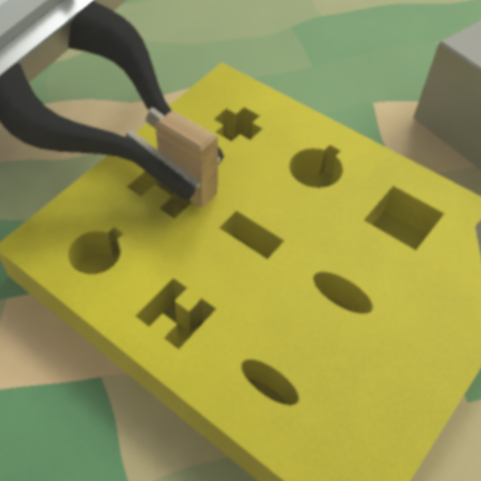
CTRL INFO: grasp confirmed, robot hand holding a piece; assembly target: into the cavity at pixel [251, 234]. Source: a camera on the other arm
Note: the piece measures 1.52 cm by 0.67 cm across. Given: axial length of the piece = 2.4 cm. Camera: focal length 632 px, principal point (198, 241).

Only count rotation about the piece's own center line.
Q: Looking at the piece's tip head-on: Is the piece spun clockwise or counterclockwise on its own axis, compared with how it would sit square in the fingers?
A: counterclockwise
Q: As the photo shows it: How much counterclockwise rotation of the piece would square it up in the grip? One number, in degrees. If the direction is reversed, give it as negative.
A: +7.1
